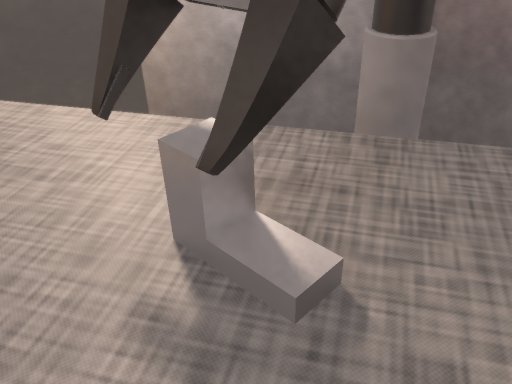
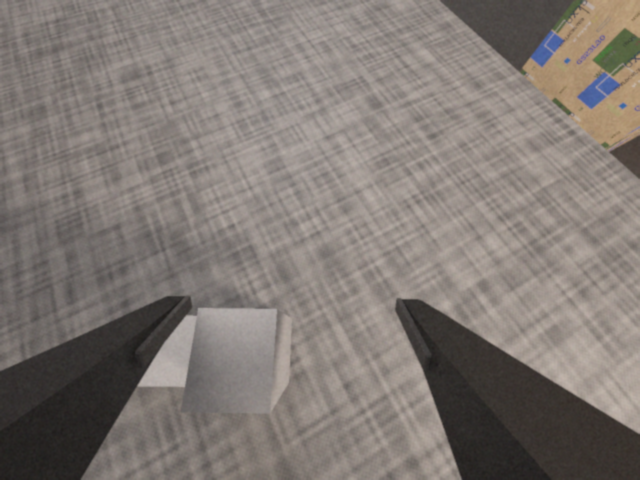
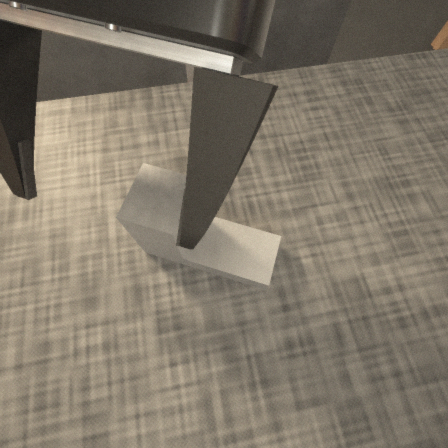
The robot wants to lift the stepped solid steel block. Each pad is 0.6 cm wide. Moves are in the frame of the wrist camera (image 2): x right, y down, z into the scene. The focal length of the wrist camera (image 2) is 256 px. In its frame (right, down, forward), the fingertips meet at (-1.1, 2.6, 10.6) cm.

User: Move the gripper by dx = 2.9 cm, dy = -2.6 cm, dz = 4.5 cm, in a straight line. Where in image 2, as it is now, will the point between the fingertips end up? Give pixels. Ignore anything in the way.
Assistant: (350, 240)

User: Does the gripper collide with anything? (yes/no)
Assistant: yes

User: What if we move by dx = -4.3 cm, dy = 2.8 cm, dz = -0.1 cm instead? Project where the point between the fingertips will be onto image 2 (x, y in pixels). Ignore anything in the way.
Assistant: (188, 371)

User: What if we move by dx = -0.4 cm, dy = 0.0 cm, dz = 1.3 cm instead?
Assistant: (288, 295)

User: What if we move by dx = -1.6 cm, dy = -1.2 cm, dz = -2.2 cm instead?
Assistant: (239, 283)

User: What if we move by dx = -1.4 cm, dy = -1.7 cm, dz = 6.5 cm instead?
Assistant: (282, 252)
